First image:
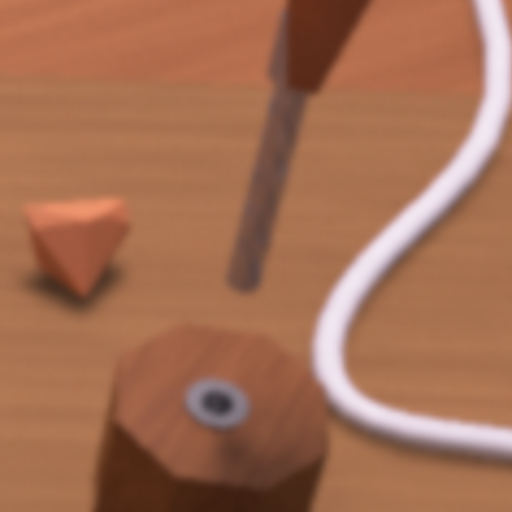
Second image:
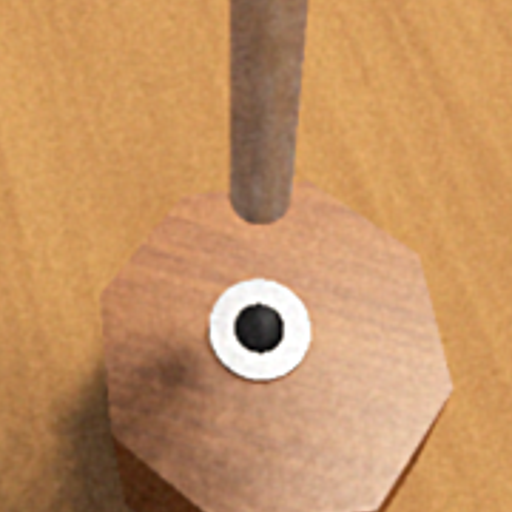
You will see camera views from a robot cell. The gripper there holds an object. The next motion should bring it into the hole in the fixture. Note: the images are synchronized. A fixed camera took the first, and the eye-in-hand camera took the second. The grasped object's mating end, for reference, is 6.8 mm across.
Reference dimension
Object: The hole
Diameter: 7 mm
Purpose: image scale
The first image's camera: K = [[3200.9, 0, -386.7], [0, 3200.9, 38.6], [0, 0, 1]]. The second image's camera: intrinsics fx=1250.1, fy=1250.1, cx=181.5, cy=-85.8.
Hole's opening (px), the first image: (217, 403)
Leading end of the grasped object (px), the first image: (242, 281)
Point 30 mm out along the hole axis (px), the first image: (243, 302)
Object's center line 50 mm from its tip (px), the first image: (289, 101)
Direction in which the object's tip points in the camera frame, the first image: [-0.04, 0.74, 0.67]
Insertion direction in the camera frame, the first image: [-0.05, 0.75, 0.66]
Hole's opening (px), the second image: (259, 328)
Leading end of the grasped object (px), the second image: (260, 195)
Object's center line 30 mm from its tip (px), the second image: (266, 48)
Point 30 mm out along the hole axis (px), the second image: (269, 232)
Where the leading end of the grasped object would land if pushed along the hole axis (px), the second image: (249, 319)
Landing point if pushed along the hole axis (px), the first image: (211, 406)
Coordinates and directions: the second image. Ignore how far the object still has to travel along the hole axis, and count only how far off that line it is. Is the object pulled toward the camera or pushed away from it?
pushed
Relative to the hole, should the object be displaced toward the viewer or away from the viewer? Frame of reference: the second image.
Toward the viewer
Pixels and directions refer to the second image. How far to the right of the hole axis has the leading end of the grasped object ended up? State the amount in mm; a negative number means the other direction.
-1
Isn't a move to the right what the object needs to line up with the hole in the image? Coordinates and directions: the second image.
Yes
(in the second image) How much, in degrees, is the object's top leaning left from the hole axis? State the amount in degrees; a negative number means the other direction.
1
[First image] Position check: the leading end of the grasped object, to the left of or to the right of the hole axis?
Left
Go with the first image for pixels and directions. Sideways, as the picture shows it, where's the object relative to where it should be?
Too far left
